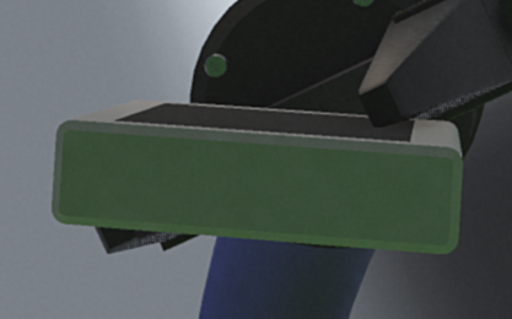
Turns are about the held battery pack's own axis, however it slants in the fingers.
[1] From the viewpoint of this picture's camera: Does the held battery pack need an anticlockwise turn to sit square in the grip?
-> Yes

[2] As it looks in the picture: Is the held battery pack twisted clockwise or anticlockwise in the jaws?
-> Clockwise

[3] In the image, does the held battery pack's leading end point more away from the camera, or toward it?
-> Toward
